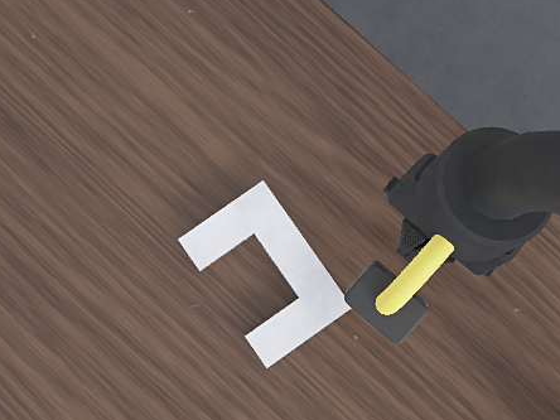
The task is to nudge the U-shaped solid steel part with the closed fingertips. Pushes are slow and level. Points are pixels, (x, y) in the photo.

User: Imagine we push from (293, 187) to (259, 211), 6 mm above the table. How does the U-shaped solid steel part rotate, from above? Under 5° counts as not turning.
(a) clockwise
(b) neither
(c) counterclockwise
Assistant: c
